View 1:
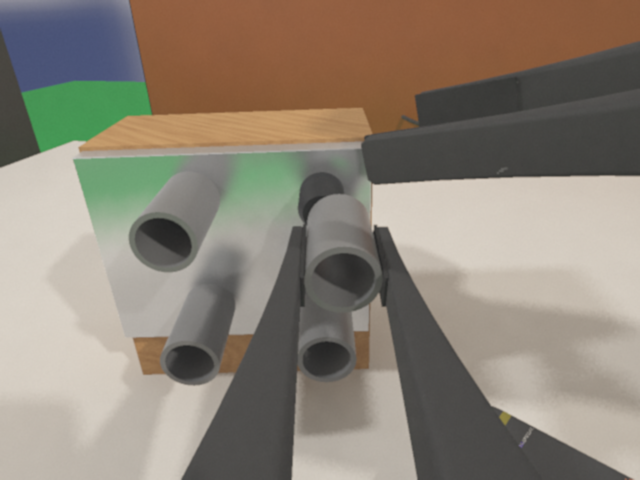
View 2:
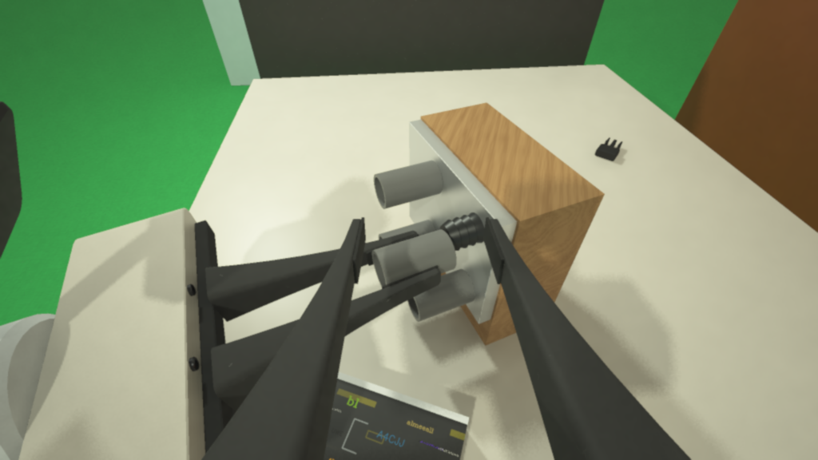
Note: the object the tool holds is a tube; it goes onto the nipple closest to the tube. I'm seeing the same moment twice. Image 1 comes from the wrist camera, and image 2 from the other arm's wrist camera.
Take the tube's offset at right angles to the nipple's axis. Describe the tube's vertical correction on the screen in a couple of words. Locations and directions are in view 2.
Move it up
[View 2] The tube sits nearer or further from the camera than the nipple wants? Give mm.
Nearer, 1.4 mm.
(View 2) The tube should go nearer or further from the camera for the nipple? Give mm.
Further, 1.4 mm.
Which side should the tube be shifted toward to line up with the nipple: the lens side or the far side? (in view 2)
the far side
